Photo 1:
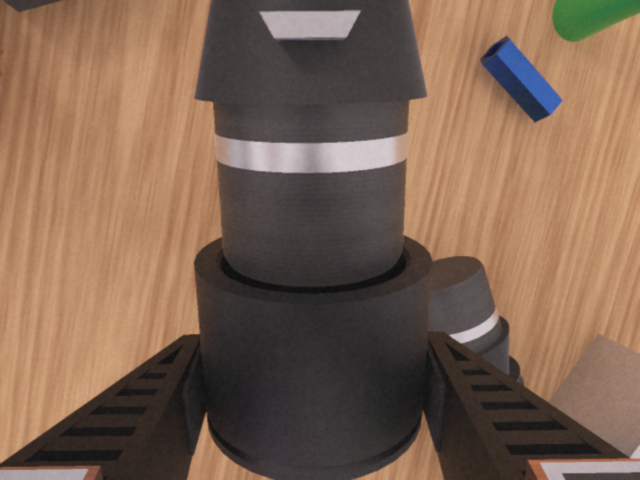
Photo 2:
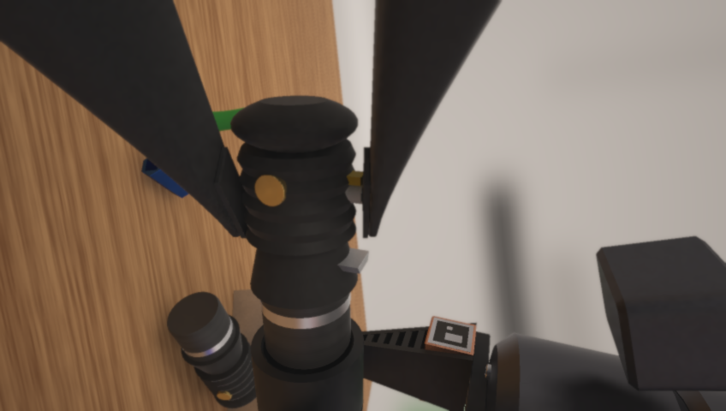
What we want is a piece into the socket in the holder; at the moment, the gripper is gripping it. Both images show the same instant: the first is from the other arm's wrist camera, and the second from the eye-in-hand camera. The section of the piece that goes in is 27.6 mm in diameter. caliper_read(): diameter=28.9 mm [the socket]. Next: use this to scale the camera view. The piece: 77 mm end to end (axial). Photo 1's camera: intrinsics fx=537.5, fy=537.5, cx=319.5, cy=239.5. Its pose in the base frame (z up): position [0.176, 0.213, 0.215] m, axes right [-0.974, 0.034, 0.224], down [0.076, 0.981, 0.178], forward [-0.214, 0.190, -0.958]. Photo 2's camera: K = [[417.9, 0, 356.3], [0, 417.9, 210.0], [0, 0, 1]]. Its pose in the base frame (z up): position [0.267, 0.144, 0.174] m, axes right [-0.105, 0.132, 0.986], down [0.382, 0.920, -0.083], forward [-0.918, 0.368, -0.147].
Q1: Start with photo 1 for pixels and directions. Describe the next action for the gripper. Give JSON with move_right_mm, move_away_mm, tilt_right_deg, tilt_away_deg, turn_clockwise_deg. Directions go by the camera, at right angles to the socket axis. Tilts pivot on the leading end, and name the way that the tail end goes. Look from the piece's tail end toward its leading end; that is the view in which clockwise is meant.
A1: {"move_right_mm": 0.0, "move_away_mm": 0.2, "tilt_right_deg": 0, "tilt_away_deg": 0, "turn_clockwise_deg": 0}
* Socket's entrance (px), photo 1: (313, 254)
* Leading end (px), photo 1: (313, 253)
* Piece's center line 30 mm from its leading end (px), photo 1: (310, 49)
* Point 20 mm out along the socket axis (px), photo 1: (312, 124)
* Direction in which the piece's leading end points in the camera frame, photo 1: [0.01, 0.95, 0.31]
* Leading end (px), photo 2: (308, 339)
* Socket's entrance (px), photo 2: (307, 340)
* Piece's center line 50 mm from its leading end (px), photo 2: (300, 196)
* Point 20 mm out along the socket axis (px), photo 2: (305, 288)
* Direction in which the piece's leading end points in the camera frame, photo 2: [0.00, 0.92, 0.39]
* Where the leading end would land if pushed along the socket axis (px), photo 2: (308, 340)
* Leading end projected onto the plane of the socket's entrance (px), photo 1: (313, 254)
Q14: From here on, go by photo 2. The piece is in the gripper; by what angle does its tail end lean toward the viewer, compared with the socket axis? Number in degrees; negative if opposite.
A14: 0.1
